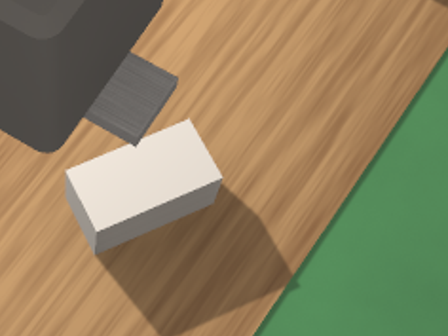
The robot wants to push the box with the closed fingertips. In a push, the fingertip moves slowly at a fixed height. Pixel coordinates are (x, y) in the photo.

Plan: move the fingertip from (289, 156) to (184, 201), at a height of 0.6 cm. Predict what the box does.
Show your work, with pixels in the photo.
In the photo, it goes mostly left.
The center of mass is at (141, 187). Projected to the push's height, it's at (140, 194).
The push's line passes below the center of mass.
Pushing left, below the center of mass, turns it clockwise.
Answer: It slides, and turns clockwise by about 10° (seen from above).
